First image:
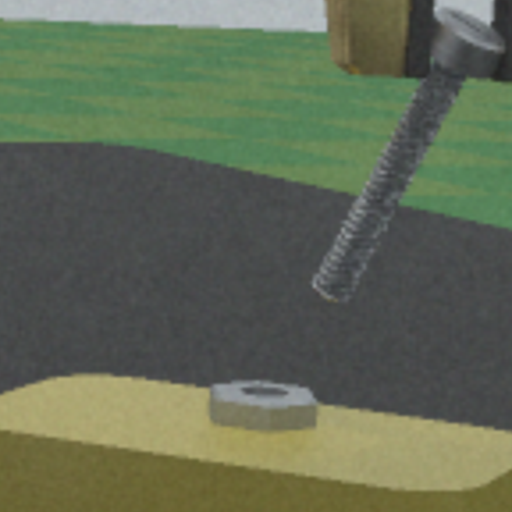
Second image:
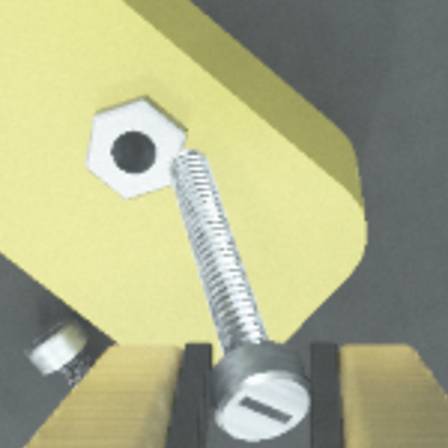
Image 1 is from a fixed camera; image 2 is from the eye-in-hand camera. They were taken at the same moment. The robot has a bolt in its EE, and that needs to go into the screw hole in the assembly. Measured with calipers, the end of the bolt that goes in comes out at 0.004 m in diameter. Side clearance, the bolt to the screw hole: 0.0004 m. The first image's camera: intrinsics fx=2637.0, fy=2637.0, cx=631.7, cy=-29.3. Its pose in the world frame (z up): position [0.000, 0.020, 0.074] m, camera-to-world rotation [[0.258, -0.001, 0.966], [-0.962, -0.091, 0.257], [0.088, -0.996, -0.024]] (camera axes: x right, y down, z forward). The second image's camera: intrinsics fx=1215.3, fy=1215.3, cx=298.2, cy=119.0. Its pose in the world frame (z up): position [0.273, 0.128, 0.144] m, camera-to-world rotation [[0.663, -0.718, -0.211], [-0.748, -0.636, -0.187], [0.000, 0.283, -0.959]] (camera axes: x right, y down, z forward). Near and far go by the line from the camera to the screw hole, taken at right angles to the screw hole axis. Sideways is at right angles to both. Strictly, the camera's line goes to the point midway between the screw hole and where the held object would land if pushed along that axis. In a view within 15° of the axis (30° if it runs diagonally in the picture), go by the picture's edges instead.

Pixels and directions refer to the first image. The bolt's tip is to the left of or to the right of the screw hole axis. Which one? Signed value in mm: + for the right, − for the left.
5
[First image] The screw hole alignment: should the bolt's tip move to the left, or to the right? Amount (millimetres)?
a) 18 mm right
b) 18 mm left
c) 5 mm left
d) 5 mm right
c
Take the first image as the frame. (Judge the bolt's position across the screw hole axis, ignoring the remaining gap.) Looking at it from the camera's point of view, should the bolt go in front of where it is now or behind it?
front
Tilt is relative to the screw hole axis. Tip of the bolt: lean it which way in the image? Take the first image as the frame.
Right
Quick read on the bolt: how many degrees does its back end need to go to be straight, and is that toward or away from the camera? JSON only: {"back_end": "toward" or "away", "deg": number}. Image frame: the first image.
{"back_end": "away", "deg": 14.7}
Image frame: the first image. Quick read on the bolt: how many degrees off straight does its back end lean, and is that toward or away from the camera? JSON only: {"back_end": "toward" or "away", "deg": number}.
{"back_end": "toward", "deg": 14.7}
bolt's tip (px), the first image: [328, 292]
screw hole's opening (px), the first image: [264, 391]
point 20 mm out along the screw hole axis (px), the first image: [281, 182]
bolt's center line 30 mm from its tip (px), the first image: [471, 28]
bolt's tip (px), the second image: [187, 164]
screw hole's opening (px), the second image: [134, 152]
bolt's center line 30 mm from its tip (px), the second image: [265, 407]
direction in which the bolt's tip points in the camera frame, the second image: [-0.27, -0.59, 0.76]
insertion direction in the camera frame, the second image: [0.00, -0.28, 0.96]
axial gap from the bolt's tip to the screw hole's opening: 9 mm
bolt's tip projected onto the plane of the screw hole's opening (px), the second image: [195, 135]
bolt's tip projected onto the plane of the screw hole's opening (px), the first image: [320, 387]
